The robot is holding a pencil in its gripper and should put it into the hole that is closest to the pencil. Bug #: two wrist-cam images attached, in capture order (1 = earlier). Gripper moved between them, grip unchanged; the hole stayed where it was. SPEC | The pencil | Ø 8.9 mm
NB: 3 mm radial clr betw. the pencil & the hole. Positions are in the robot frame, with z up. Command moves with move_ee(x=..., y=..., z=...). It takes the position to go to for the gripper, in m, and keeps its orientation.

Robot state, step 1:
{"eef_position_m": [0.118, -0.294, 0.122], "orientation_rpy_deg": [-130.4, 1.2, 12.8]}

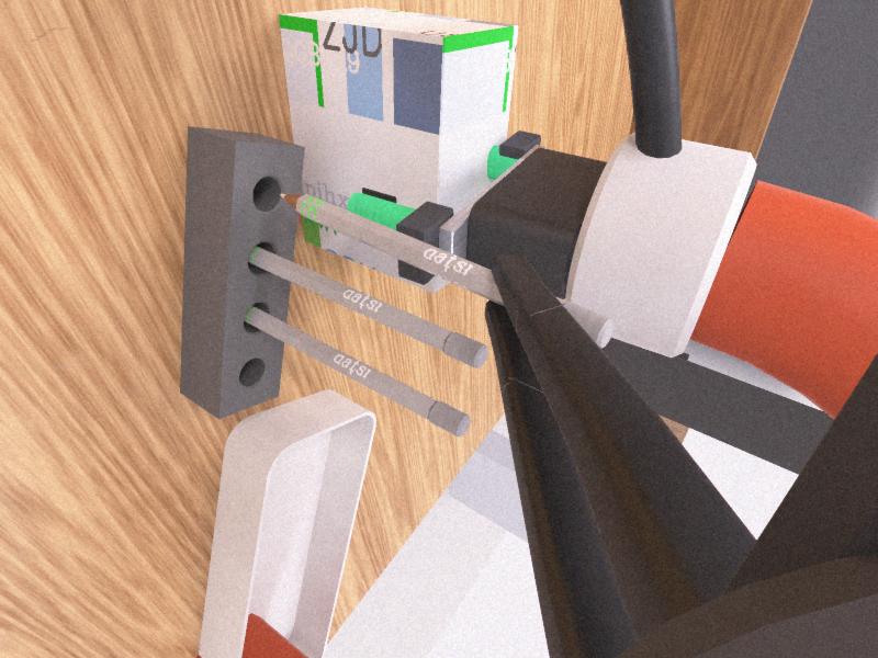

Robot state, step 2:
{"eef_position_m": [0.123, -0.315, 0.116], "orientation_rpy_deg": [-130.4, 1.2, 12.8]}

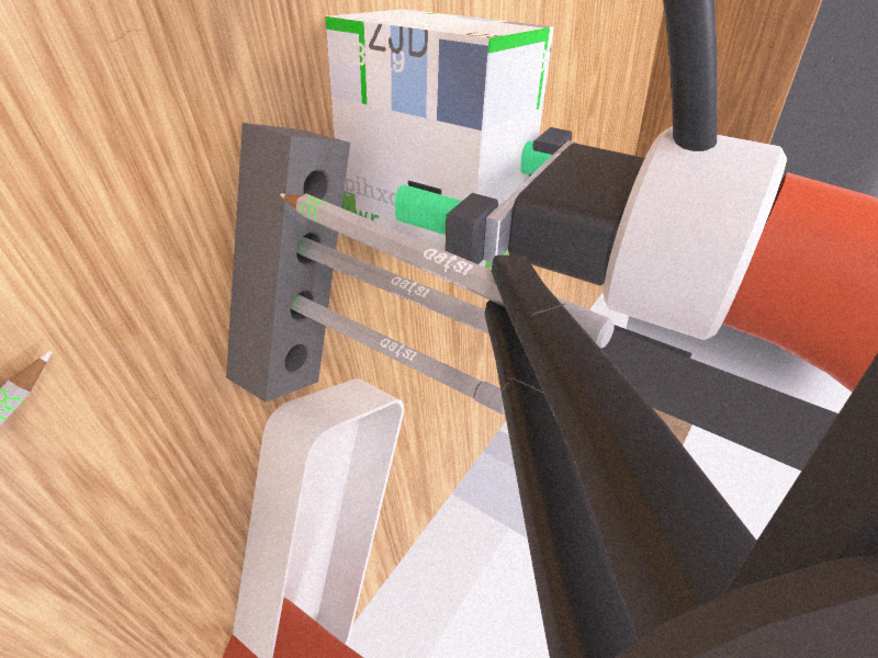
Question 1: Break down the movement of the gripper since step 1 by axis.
[0.005, -0.021, -0.006]
